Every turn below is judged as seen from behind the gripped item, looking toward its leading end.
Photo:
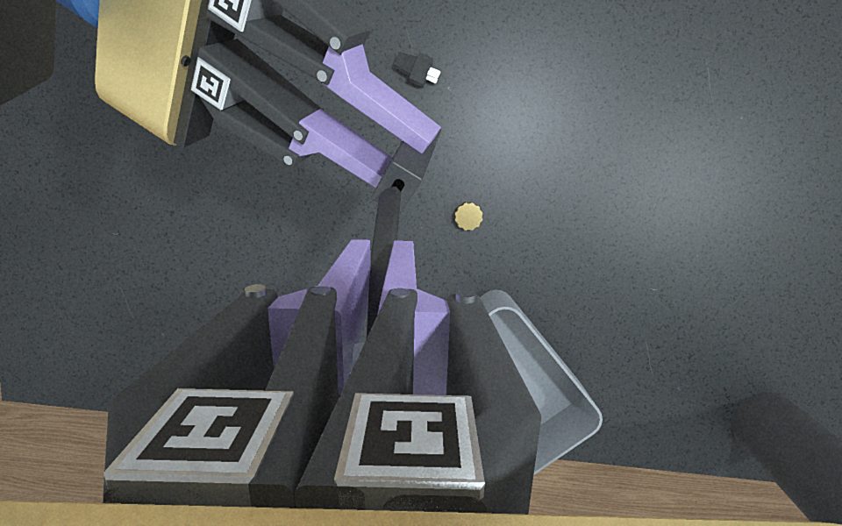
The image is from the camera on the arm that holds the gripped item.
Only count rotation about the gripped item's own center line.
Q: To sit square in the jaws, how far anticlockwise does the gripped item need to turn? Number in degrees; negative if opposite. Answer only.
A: -20

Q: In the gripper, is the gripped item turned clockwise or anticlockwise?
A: anticlockwise
